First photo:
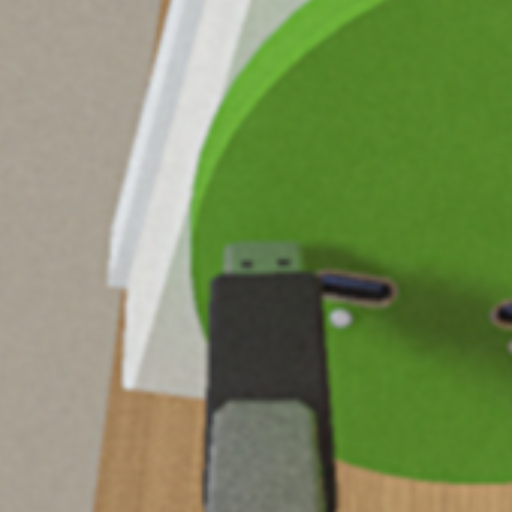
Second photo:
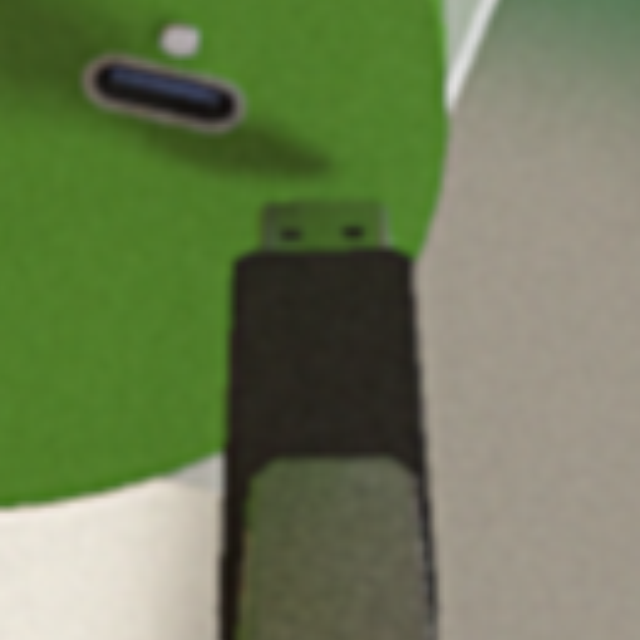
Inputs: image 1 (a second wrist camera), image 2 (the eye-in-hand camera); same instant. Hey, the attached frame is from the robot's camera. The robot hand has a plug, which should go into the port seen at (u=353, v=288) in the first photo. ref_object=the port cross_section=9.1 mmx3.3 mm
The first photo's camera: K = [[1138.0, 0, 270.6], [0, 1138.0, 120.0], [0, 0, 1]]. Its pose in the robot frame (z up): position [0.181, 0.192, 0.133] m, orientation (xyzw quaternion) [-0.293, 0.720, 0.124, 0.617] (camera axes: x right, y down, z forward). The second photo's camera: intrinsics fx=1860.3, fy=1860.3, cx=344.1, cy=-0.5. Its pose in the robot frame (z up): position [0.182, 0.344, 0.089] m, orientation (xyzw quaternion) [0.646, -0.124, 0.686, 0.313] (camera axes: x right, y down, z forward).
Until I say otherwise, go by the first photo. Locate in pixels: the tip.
(264, 250)
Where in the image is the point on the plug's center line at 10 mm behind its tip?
(266, 321)
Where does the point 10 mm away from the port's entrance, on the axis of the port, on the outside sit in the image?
(365, 357)
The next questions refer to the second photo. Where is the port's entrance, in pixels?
(164, 93)
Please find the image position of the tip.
(322, 212)
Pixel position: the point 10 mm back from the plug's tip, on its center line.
(323, 328)
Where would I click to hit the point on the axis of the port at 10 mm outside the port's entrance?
(146, 204)
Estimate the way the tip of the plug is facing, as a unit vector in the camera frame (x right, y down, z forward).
[-0.02, -0.58, 0.81]
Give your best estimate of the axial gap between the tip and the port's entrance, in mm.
1.9
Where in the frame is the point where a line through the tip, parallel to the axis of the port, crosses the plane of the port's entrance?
(323, 191)
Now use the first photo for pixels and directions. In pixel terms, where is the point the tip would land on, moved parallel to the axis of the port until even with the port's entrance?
(263, 237)
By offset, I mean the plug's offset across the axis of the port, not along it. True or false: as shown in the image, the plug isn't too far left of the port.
False
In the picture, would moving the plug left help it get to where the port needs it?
No
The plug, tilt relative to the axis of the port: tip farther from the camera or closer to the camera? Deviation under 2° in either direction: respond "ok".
ok
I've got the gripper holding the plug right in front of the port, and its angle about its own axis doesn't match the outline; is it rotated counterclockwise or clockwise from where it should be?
It's rotated 16° counterclockwise from where it should be.
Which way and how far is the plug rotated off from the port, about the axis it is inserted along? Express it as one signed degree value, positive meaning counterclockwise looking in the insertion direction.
+16°
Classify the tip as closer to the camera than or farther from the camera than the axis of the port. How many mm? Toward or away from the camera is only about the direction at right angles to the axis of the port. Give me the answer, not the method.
8.9 mm closer
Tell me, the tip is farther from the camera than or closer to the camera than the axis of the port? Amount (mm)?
8.9 mm closer
